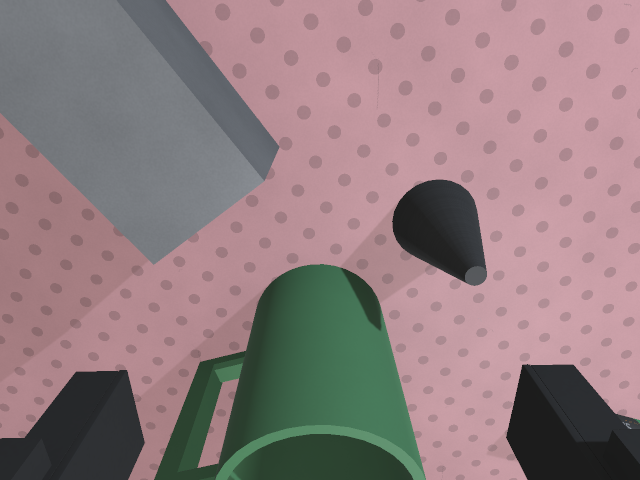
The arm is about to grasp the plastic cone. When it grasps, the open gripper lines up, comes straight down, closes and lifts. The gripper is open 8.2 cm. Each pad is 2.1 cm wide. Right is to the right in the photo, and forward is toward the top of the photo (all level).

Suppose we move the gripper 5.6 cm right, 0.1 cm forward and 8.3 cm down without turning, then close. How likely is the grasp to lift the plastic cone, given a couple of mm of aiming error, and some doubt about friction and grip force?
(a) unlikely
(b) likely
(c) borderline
b

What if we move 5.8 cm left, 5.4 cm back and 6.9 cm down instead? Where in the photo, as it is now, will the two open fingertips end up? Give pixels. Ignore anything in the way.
[85, 381] and [280, 378]

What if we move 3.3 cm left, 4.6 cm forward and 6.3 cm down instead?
[85, 141] and [346, 137]
